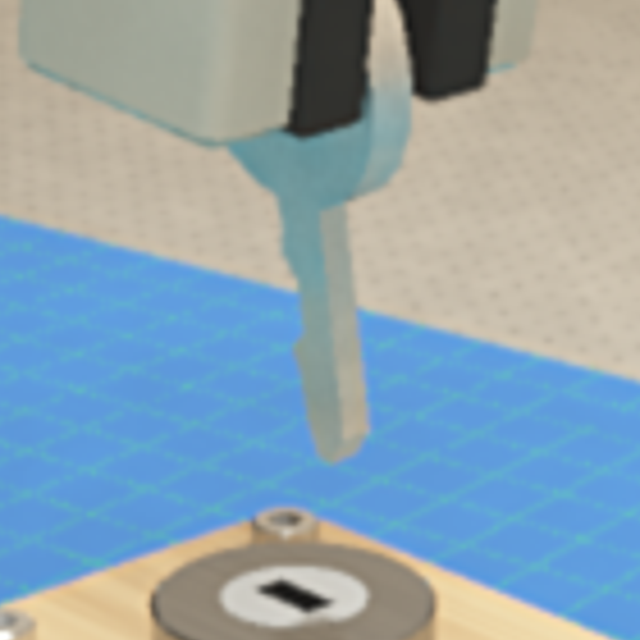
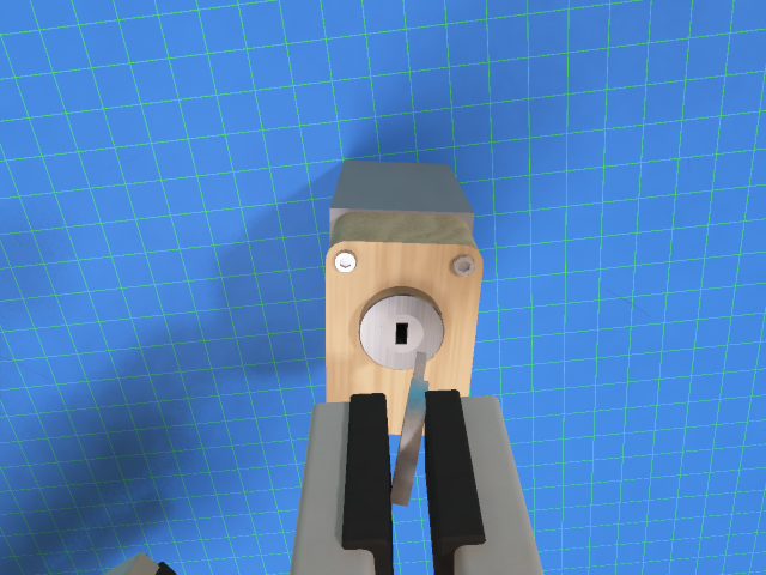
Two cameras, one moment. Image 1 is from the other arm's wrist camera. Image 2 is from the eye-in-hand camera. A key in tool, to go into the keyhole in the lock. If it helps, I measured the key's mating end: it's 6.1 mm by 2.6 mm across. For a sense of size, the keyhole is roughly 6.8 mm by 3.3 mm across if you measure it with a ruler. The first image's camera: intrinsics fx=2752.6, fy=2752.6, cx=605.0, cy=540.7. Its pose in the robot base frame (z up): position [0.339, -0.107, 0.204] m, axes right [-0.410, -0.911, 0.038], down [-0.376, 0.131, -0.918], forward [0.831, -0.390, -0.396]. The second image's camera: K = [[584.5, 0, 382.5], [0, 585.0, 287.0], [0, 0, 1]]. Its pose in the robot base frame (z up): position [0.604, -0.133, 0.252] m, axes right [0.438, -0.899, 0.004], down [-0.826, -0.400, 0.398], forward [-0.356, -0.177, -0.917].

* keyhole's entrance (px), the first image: (294, 596)
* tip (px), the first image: (337, 455)
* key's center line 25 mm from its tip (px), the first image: (306, 172)
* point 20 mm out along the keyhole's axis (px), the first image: (292, 370)
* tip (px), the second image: (421, 355)
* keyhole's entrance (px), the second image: (401, 333)
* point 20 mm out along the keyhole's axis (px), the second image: (404, 371)
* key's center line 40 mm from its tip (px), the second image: (407, 455)
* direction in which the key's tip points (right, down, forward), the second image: [0.13, -0.39, 0.91]
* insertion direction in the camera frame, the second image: [0.00, -0.40, 0.92]
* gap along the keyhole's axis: 11.4 mm
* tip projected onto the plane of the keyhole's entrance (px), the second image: (418, 334)
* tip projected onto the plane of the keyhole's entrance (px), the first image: (337, 580)

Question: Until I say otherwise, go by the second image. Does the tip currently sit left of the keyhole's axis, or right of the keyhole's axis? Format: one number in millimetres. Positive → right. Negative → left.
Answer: +4.7

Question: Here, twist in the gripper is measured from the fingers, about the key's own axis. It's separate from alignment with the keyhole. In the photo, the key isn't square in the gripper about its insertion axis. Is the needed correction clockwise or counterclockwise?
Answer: Counterclockwise

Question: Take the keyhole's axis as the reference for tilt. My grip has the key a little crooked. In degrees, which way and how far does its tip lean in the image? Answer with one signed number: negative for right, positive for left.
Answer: -8°

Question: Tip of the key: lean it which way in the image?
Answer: Left

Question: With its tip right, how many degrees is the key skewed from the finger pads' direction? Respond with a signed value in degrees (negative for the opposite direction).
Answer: +8

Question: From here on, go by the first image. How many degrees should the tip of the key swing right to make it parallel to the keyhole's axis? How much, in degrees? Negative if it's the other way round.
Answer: -6
